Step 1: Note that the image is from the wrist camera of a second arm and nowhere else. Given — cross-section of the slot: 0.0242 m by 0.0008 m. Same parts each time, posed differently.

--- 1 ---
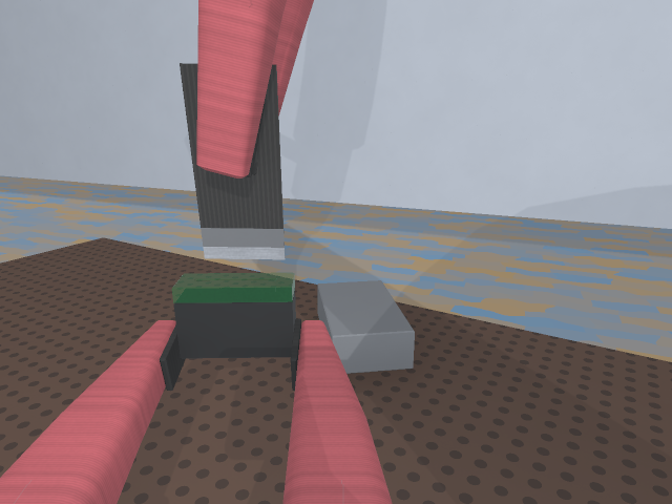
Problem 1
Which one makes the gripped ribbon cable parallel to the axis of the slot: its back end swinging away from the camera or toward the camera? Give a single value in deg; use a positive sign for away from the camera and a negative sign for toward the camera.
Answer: +8
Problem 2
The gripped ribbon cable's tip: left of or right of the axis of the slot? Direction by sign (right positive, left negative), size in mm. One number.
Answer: +3.2
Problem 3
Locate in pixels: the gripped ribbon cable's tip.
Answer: [244, 258]
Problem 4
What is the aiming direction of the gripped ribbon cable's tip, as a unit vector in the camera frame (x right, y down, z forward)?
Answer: [-0.01, 0.89, 0.45]

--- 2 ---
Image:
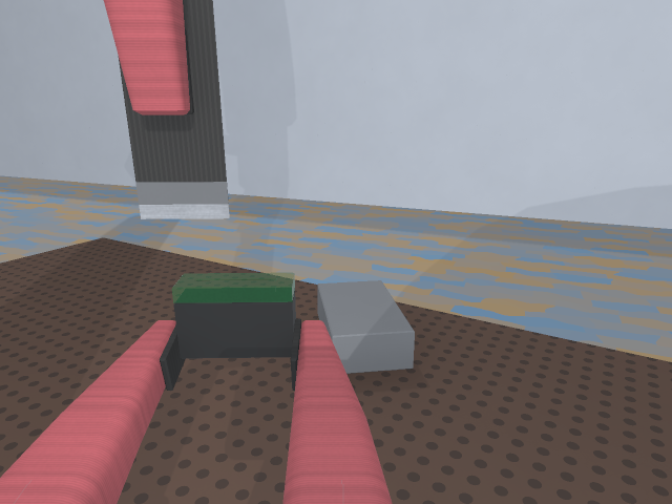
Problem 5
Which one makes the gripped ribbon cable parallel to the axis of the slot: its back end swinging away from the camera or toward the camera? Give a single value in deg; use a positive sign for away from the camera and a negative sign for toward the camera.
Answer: 0
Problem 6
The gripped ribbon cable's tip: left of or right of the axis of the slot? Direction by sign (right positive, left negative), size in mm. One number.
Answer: -12.2
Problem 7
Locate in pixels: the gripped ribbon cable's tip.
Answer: [185, 218]
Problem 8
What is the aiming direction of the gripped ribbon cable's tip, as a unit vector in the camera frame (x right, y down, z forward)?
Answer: [0.00, 0.95, 0.32]

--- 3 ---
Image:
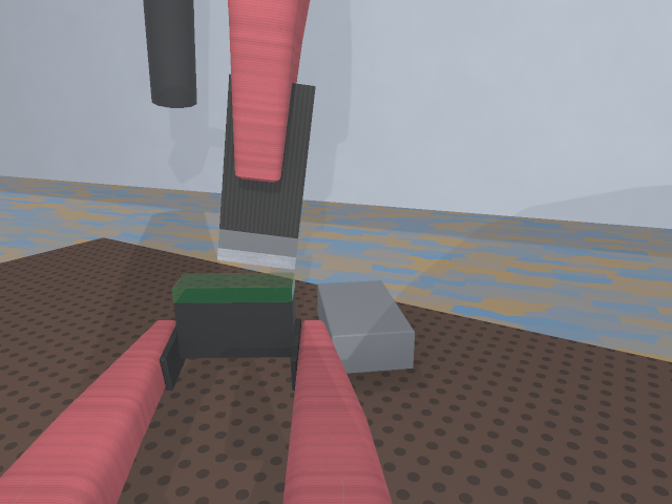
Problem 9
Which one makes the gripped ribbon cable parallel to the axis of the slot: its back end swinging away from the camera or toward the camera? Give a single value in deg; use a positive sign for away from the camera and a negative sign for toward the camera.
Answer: 0
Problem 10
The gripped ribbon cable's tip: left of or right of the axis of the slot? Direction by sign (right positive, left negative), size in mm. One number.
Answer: +6.5
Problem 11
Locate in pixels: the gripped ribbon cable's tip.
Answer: [256, 264]
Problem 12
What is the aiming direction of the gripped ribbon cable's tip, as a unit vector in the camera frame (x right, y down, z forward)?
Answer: [-0.13, 0.95, 0.29]

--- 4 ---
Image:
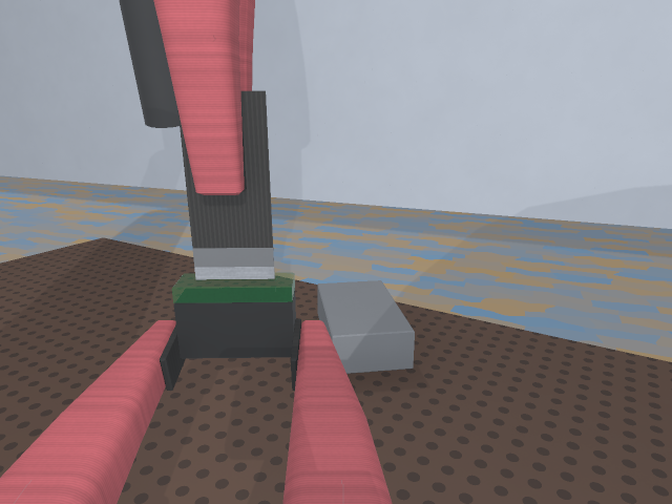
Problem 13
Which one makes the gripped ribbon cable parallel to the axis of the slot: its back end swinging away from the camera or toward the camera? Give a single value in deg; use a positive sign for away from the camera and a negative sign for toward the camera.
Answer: 0
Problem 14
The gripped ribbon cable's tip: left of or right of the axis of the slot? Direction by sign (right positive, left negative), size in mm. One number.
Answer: 0.0
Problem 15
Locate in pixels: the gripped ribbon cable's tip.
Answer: [235, 279]
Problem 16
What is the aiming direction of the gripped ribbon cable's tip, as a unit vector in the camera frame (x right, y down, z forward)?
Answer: [0.00, 0.95, 0.32]

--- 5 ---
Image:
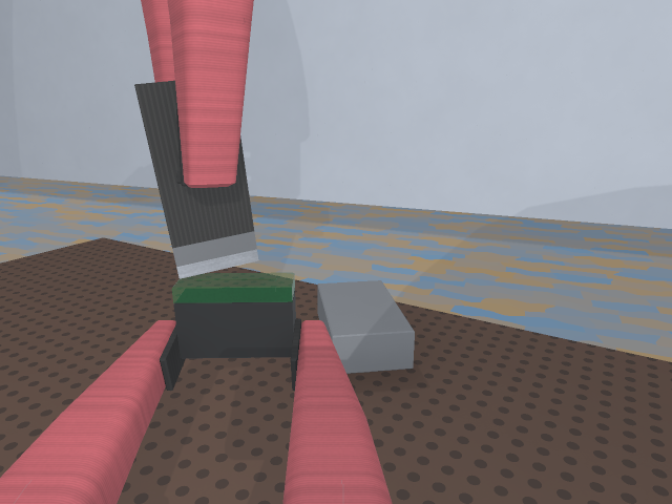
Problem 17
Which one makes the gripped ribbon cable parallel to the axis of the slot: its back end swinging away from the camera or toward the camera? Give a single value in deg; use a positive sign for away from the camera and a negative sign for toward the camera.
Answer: +7
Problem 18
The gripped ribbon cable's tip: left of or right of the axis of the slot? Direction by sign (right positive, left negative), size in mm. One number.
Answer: -4.3
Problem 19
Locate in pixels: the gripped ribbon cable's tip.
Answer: [220, 269]
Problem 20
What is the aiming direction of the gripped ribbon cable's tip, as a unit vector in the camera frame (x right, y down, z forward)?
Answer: [0.05, 0.89, 0.44]
